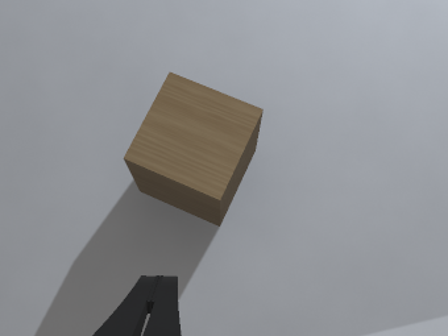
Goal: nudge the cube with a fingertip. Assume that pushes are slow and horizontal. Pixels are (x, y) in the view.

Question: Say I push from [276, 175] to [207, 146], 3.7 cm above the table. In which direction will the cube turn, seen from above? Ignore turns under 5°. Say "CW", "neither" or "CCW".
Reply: neither
